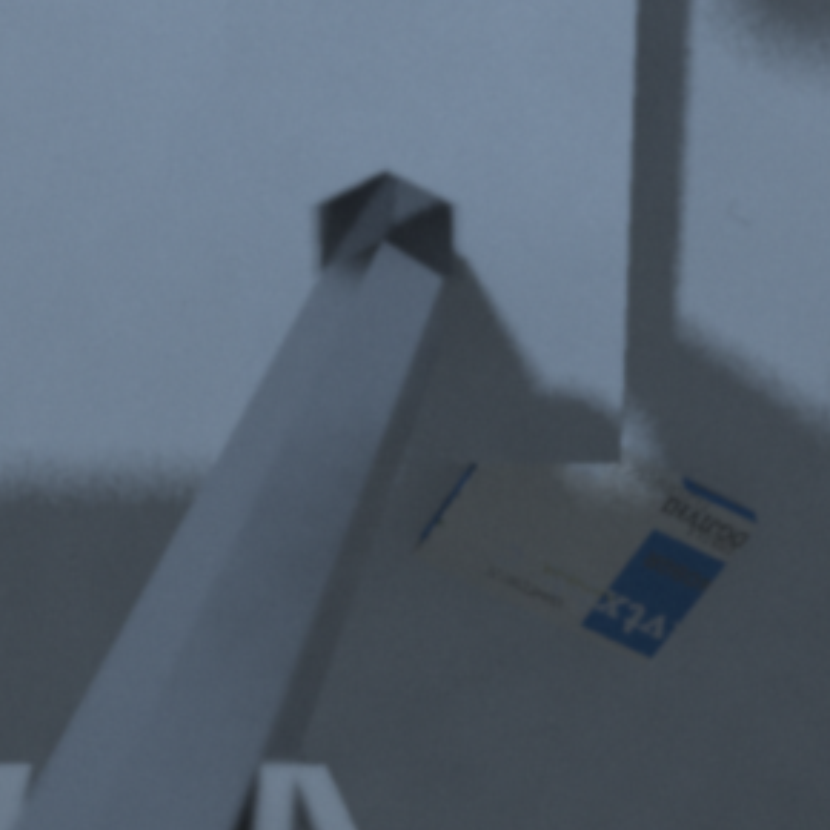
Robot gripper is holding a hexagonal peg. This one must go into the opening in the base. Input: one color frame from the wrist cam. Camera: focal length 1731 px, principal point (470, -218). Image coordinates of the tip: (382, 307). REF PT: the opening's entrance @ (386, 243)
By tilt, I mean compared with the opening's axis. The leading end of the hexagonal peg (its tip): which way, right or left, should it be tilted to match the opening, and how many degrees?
Left, 9°
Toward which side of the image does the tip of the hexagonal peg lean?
Right
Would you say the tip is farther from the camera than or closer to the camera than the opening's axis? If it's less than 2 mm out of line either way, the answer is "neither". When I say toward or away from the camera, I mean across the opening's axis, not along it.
neither
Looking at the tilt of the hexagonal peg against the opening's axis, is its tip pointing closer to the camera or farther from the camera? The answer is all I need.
farther
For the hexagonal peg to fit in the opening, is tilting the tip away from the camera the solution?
No
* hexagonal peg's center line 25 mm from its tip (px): (312, 462)
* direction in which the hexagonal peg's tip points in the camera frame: [0.14, -0.12, 0.98]
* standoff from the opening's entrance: 7.4 mm
